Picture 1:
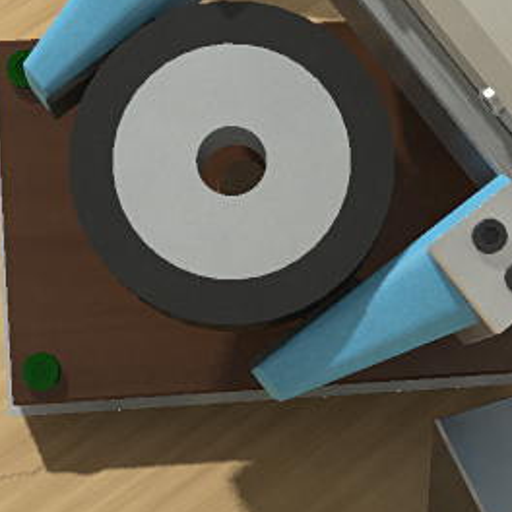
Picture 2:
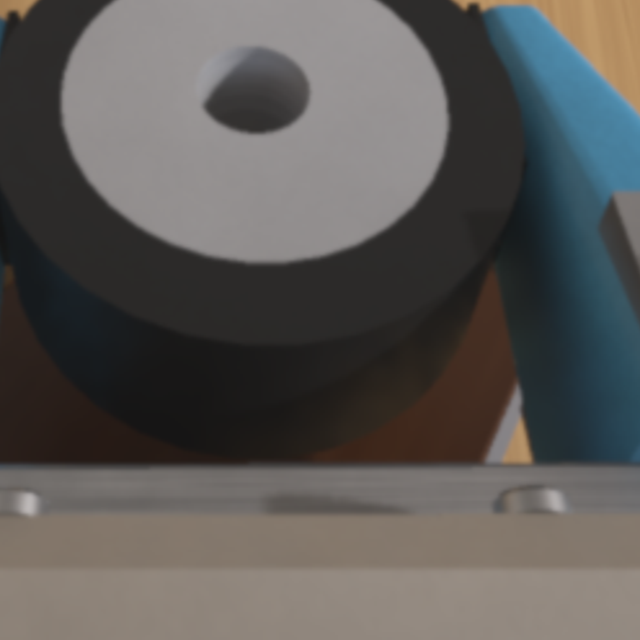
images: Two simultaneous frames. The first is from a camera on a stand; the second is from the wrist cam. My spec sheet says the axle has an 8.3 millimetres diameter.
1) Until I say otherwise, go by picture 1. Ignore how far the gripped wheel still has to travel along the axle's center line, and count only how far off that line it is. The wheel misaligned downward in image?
No

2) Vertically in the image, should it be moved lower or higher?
Lower

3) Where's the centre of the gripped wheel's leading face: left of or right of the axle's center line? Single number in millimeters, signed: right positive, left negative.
-1.5

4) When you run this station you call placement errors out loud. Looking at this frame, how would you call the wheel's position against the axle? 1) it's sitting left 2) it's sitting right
1

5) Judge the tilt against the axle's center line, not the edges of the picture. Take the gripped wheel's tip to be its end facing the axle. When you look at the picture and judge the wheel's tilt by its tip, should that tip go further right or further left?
The tip should go further left.

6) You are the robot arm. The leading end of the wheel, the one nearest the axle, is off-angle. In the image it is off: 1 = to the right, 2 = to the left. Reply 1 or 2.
1
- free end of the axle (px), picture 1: (243, 184)
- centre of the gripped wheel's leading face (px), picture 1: (235, 177)
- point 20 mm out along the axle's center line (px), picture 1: (247, 171)
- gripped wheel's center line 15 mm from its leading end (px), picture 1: (232, 165)
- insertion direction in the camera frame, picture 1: [-0.03, 0.12, 0.99]
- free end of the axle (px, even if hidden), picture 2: (230, 249)
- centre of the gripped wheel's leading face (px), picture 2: (243, 216)
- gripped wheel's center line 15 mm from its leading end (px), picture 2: (250, 128)
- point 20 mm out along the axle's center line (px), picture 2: (229, 140)
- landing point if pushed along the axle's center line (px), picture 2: (243, 242)
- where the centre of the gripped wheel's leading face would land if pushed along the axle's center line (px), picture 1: (234, 180)

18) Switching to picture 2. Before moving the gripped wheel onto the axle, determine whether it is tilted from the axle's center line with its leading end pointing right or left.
left

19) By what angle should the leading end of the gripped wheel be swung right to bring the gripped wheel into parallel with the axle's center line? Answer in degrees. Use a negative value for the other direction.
2

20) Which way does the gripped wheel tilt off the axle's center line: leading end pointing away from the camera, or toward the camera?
toward

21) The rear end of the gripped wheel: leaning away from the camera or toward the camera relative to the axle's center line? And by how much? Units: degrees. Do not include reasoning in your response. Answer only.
2 deg away
